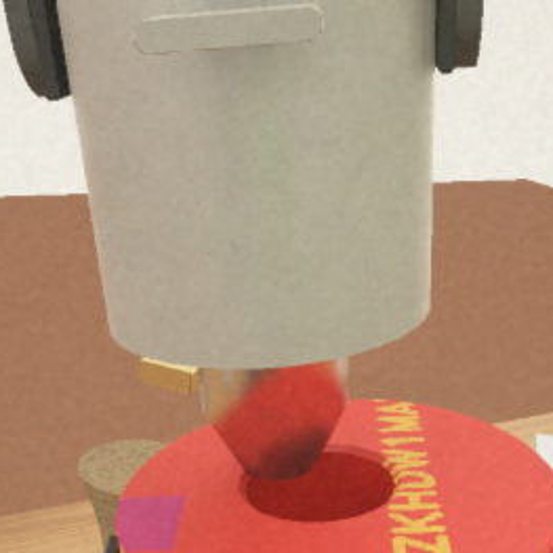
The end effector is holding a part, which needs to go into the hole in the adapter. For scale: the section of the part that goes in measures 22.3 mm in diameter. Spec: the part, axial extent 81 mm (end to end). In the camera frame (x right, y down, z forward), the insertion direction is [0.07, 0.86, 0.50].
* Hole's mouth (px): (319, 479)
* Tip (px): (279, 462)
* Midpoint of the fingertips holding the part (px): (252, 80)
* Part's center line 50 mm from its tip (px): (255, 122)
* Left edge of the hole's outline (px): (244, 484)
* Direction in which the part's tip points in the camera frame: [0.07, 0.86, 0.50]
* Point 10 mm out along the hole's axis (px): (316, 419)
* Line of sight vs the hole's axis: 61°
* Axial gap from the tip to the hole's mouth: 0.1 mm
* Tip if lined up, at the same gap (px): (319, 479)
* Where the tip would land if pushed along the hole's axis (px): (279, 463)

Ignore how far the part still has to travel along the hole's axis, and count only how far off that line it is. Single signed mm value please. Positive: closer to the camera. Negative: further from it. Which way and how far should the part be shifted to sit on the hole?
6.2

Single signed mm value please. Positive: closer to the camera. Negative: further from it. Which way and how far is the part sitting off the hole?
-6.2
